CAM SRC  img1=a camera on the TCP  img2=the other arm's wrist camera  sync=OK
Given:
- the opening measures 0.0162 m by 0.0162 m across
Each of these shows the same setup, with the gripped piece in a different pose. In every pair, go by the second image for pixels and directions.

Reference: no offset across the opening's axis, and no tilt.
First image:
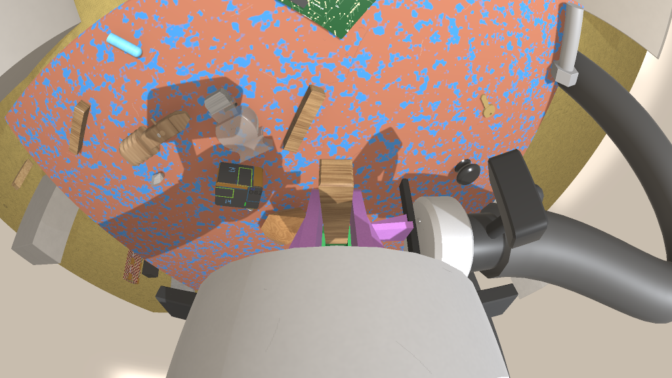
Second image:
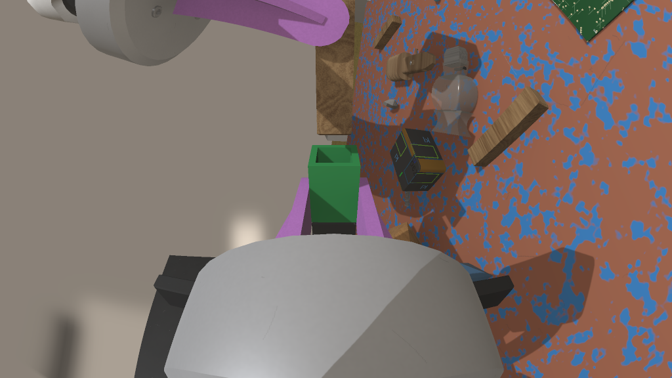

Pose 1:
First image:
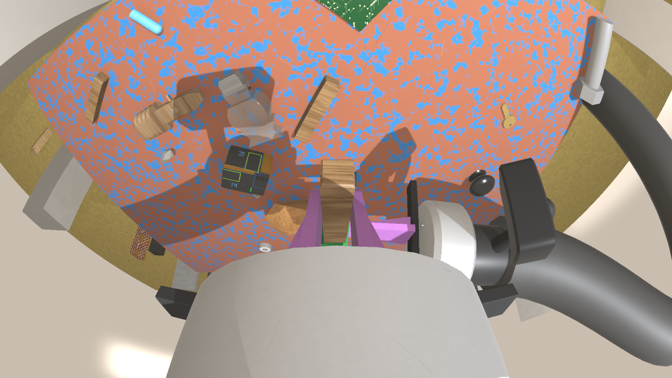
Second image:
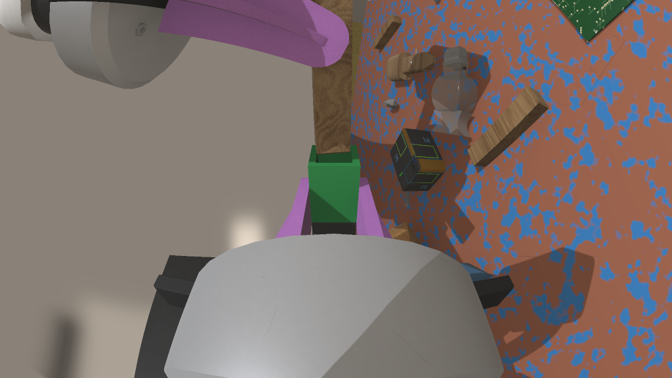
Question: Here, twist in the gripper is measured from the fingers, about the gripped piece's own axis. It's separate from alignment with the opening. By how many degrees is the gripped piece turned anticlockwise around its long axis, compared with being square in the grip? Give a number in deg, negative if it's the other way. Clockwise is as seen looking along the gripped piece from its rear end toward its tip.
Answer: 0

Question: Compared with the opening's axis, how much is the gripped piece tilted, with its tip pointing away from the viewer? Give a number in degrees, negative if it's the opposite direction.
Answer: 1

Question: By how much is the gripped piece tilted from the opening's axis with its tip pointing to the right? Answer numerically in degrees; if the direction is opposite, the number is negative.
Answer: 1

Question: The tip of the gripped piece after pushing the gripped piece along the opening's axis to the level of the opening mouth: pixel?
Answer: (331, 156)

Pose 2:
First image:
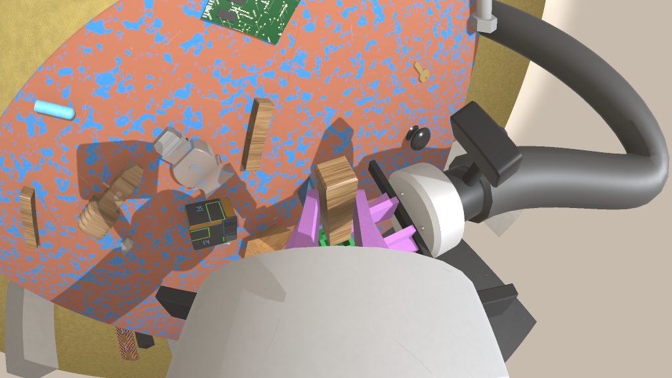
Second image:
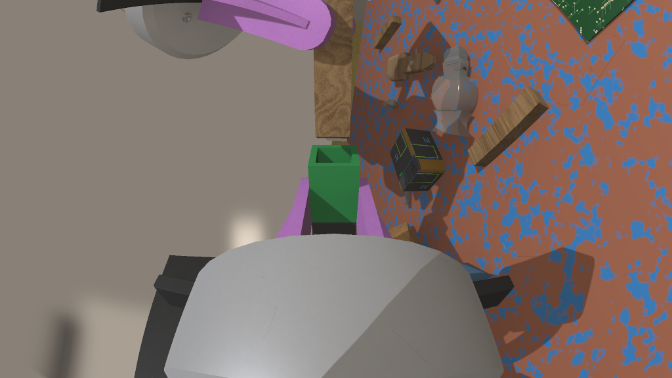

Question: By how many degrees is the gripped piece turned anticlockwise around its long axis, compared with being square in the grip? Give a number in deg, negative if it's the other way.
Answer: 22

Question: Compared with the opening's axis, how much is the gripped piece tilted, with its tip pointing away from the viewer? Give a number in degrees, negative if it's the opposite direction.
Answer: 0

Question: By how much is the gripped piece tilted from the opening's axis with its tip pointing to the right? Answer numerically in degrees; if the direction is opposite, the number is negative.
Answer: 0

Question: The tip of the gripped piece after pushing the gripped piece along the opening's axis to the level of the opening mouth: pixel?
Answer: (332, 154)
